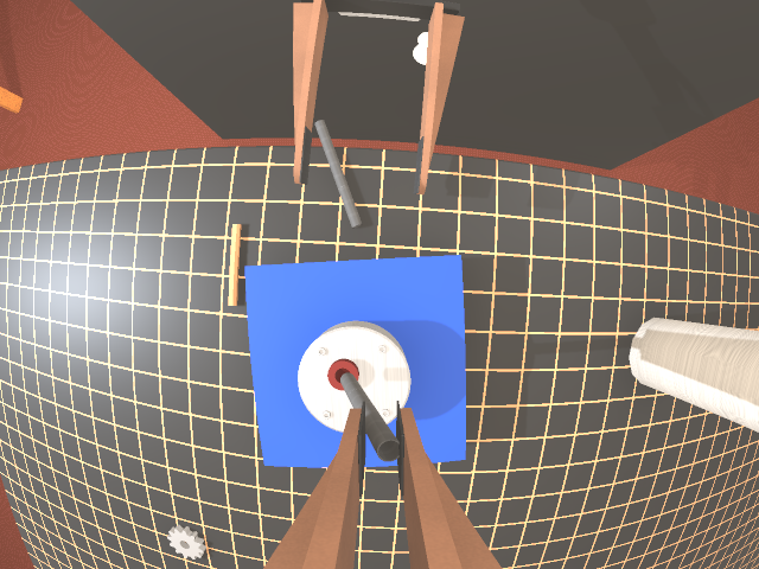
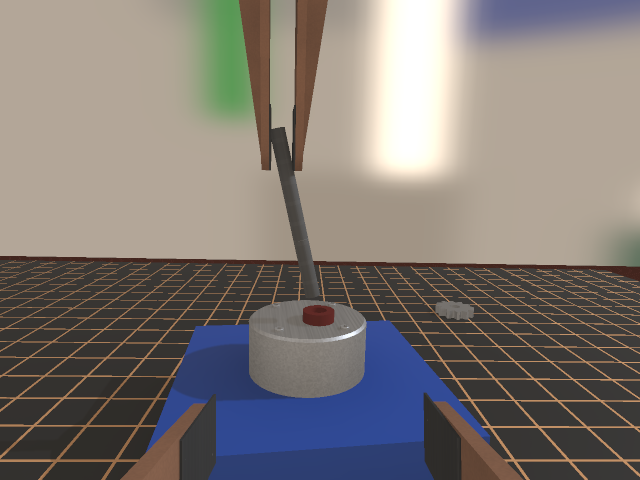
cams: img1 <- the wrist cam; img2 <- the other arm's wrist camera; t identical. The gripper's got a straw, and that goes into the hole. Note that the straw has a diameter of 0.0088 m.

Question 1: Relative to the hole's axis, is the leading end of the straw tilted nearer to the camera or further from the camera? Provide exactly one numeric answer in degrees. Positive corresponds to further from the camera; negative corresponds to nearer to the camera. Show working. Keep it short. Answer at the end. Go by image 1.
Leading end at (347, 380)
50 mm back along its center line: (363, 406)
If it were straight, that would be at (338, 408)
The difference has a component of 8.3 px nearer to the camera
At about 2.02 px/mm, that's 8.3 / 2.02 = 4.1 mm
Its rear end leans asin(4.1 / 50) = 5° that way, so its leading end points further from the camera
So: 5
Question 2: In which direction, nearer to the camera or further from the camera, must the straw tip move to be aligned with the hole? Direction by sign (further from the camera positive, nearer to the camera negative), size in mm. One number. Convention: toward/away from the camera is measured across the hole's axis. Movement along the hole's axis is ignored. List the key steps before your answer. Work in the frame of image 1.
Image 1: leading end at (347, 380), hole at (343, 376)
Image 2: leading end at (312, 295), hole at (318, 310)
Let g be the gap along the axis, d the offset away from image 1's camera, and s the offset to the right in image 1
s ≈ 3.5 mm
In image 1 it looks 1.2 mm out along the axis: 0.27 g + 0.96 d - 0.03 s = 1.2
In image 2 it looks 8.5 mm out along the axis: 0.95 g + 0.31 d + 0.08 s = 8.5
Solving: g = 9.0 mm, d = -1.2 mm
So: 1.2
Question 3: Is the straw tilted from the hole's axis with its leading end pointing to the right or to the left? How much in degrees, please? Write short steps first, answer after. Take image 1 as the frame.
Leading end at (347, 380)
50 mm back along its center line: (363, 406)
If it were straight, that would be at (338, 408)
The difference has a component of 22.8 px to the right
At about 2.2 px/mm, that's 22.8 / 2.2 = 10.4 mm
Its rear end leans asin(10.4 / 50) = 12° that way, so its leading end points to the left
So: 12° left
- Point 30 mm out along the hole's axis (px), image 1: (337, 390)
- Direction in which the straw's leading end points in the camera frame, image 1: [-0.23, 0.04, 0.97]
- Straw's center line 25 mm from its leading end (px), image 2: (304, 255)
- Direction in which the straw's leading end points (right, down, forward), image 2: [0.20, 0.96, 0.19]
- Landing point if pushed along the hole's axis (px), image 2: (312, 310)
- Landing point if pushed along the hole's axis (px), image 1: (349, 376)
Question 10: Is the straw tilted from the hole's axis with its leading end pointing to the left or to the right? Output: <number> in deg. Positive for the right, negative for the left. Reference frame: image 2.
13
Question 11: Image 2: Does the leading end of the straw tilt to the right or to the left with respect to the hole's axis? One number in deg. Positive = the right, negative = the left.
13
